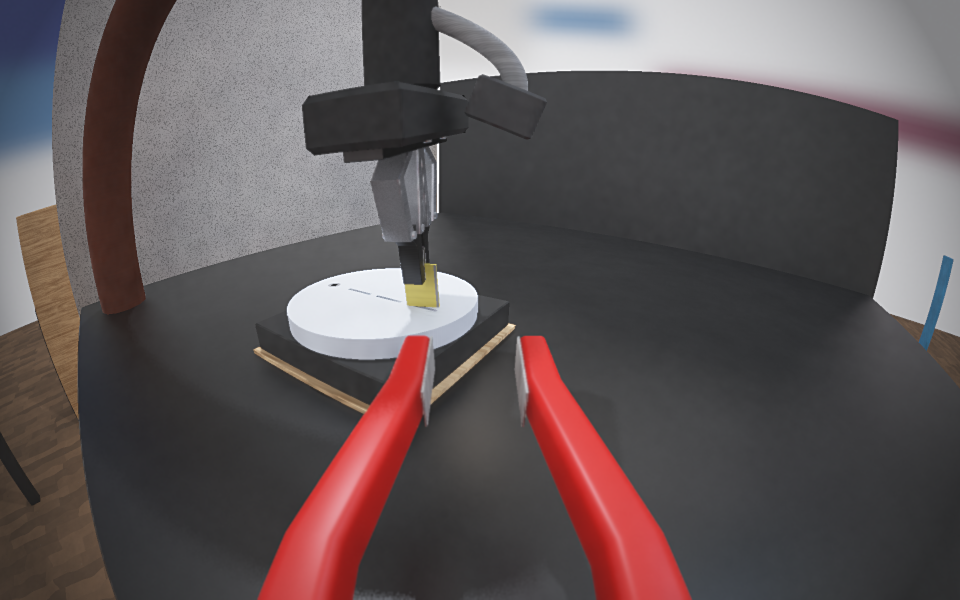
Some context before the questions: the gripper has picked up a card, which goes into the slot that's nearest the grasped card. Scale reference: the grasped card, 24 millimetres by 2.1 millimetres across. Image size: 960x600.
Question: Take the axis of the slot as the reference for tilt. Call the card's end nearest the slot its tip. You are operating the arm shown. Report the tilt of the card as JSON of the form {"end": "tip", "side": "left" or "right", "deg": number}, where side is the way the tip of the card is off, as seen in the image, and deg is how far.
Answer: {"end": "tip", "side": "right", "deg": 4}
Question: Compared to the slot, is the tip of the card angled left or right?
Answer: Right.
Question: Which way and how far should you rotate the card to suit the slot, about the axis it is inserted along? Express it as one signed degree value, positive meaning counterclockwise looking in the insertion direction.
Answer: -19°
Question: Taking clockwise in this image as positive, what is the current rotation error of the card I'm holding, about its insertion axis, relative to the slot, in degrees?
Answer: -19°
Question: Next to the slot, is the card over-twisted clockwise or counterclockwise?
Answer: counterclockwise
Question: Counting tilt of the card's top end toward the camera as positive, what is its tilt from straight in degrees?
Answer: 6°
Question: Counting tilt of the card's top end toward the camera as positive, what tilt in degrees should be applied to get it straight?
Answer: -6°
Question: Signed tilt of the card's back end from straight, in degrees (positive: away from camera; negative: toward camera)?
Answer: -6°
